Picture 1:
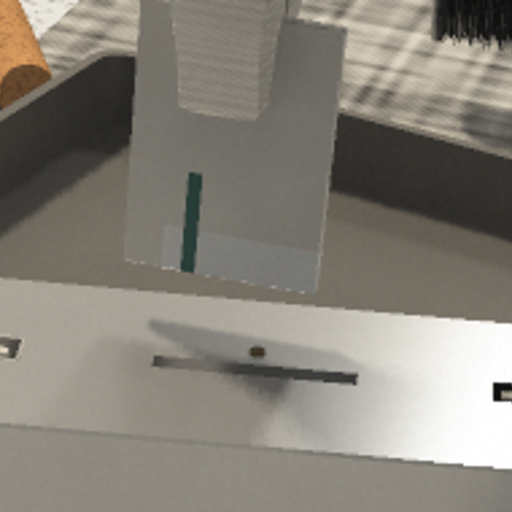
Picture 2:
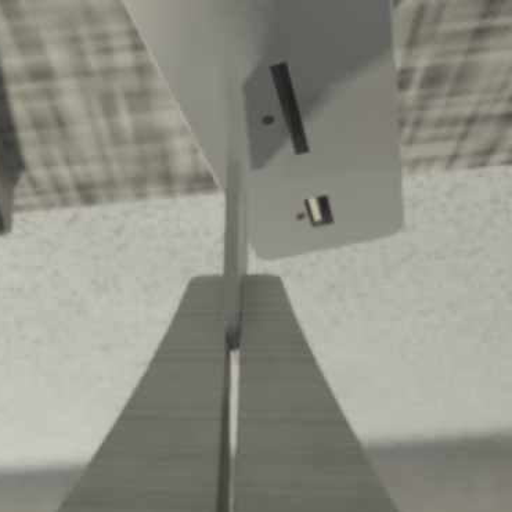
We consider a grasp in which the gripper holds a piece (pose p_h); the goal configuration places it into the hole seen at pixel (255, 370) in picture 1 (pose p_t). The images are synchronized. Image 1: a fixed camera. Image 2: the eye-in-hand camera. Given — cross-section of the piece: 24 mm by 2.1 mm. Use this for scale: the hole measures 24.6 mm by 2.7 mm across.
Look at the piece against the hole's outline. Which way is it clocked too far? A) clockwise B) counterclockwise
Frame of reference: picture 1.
A
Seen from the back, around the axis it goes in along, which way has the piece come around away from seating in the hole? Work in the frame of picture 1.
Clockwise
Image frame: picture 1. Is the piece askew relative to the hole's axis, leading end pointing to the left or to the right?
Left
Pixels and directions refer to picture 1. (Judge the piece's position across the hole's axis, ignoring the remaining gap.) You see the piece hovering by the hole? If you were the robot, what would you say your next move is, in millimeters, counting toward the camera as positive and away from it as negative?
+11.4 mm
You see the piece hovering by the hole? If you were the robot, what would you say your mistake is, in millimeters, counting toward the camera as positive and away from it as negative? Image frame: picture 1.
-11.4 mm
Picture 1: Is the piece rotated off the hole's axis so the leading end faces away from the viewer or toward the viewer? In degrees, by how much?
Toward, 6 degrees
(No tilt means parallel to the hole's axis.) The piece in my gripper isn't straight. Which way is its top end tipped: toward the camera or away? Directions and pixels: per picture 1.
Away from the camera.
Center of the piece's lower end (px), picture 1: (219, 275)
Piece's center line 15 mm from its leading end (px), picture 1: (230, 155)
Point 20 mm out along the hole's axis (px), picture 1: (266, 216)
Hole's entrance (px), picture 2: (291, 113)
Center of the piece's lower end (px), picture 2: (239, 176)
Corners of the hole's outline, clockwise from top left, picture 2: (269, 66), (286, 61), (310, 151), (295, 155)
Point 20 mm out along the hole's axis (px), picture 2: (305, 213)
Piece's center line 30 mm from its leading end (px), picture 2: (235, 330)
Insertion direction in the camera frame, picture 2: [-0.05, -0.93, 0.37]
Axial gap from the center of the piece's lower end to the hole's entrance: 6.3 mm
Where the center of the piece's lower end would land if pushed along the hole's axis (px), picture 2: (236, 147)
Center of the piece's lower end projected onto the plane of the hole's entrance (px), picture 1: (217, 321)
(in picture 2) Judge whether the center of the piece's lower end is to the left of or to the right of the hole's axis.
Left
